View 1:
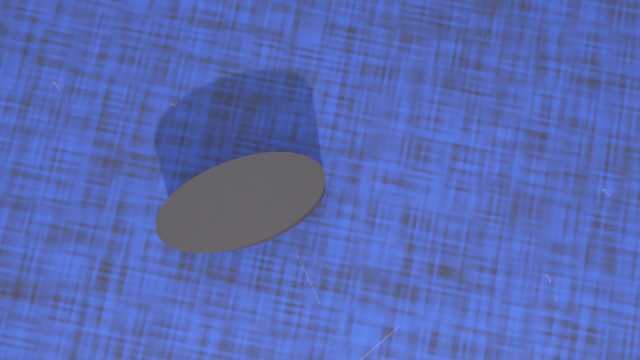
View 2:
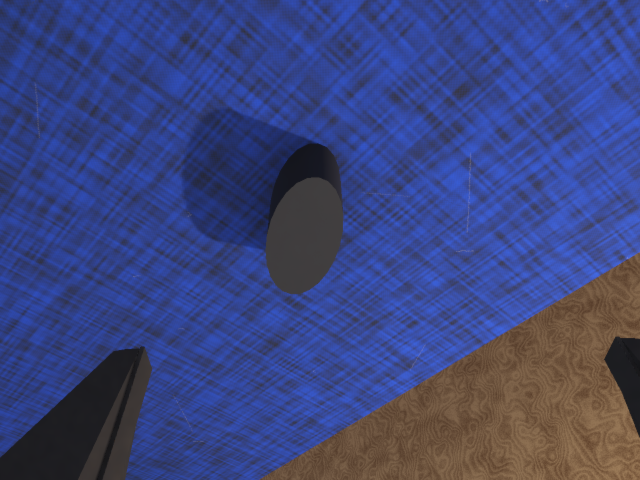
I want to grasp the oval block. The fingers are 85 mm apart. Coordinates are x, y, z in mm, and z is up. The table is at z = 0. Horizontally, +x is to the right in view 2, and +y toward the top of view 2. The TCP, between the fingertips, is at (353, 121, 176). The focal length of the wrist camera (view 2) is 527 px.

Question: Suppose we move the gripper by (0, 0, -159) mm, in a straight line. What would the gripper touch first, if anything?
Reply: Nothing

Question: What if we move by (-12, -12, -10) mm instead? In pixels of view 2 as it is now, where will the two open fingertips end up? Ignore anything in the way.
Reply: (117, 356) and (515, 347)
